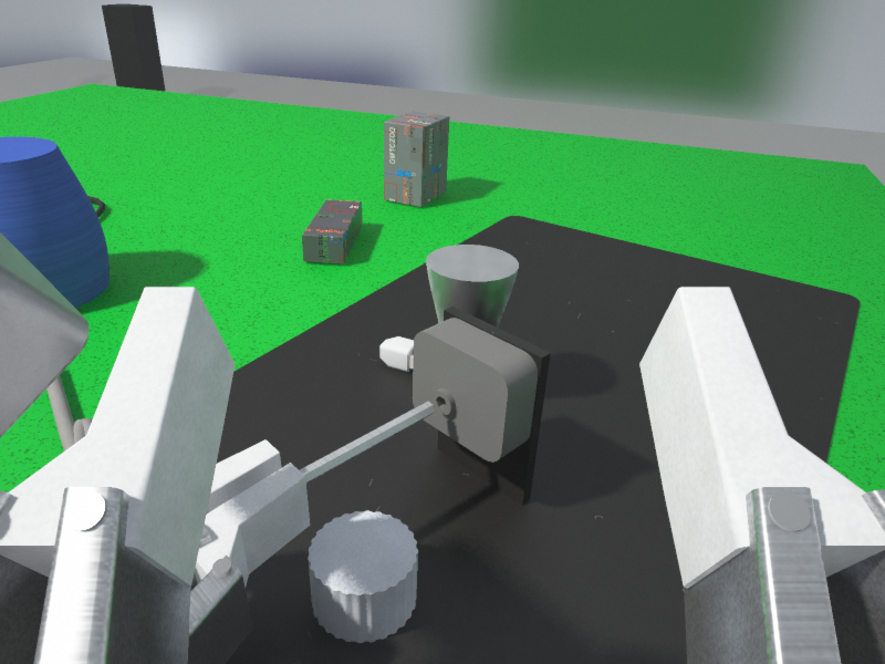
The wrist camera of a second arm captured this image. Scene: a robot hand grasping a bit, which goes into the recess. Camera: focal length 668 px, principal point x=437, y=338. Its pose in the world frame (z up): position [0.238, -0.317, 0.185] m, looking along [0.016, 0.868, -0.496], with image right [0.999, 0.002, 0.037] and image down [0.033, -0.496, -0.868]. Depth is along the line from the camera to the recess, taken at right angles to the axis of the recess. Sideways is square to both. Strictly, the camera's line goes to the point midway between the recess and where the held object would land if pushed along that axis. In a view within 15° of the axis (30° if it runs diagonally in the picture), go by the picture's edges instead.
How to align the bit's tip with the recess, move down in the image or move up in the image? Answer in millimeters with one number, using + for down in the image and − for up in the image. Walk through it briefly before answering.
Tip at x=430, y=407, recess at x=441, y=403
Gap along the axis ≈ 5.4 mm
Pushed straight in, it lands at x=441, y=401
Its miss has a component of 1.4 px up in the image
Scale that way ≈ 2.74 px/mm
Offset = 1.4 / 2.74 = 0.5 mm
Final answer: 0.5

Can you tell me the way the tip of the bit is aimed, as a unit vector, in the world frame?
[0.74, 0.67, 0.05]

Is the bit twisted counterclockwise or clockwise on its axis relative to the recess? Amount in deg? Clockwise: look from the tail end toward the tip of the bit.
Hard to tell from this view: probably between 23 deg clockwise and 8 deg counterclockwise. I'd look again from closer, or from another side.

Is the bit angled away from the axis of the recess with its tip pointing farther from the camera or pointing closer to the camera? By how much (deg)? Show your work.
Tip at x=430, y=407
50 mm back along its center line: x=313, y=471
If it were straight, that would be at x=317, y=469
The difference has a component of 4.7 px farther from the camera
At about 1.37 px/mm, that's 4.7 / 1.37 = 3.4 mm
Its tail end leans asin(3.4 / 50) = 4° that way, so its tip points closer to the camera
Final answer: closer, 4 deg
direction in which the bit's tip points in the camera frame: [0.74, -0.35, 0.57]
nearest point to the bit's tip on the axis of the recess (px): x=430, y=408
